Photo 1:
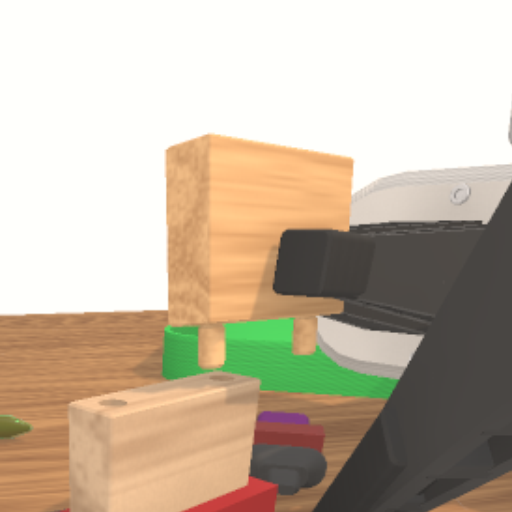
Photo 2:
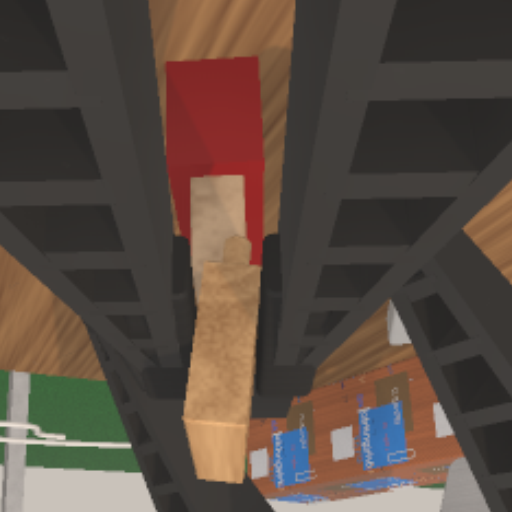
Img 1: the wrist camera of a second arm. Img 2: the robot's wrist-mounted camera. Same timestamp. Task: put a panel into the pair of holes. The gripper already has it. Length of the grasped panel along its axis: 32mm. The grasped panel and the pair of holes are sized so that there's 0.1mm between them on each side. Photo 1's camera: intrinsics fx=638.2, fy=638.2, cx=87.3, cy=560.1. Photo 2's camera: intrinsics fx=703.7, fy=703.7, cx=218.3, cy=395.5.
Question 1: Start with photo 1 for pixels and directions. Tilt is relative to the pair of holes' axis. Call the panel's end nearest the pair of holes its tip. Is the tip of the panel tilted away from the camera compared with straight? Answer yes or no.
no
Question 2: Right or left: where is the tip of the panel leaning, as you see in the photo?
right
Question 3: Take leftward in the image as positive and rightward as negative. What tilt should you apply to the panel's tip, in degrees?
5°
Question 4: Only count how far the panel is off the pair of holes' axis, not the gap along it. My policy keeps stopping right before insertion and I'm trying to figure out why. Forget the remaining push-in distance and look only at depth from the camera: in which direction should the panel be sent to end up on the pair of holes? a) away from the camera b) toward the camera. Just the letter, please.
b
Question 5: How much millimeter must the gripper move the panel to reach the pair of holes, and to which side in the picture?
14.7 mm to the left
